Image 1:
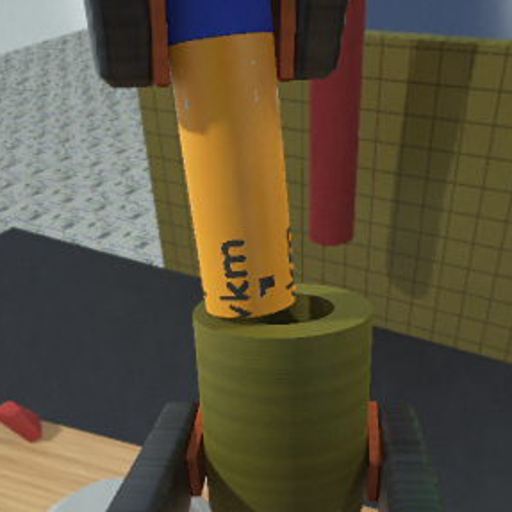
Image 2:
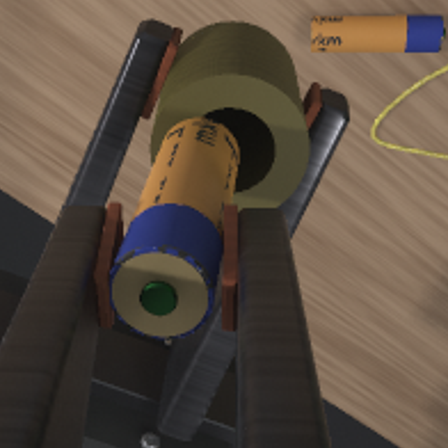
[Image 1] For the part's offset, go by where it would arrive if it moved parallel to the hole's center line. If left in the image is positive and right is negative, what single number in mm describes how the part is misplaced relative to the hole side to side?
+5.0 mm

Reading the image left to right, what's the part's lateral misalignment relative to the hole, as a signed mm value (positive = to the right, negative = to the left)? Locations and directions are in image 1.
-5.0 mm

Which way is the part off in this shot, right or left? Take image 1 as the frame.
It's off to the left.

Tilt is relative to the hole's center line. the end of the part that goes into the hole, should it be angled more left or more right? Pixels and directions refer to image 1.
left

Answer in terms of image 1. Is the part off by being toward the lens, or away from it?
Toward the lens, 1.6 mm.

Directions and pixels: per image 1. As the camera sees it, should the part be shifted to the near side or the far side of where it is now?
the far side

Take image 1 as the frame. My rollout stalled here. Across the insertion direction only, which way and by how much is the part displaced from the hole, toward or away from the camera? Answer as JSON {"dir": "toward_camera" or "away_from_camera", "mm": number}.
{"dir": "toward_camera", "mm": 1.6}
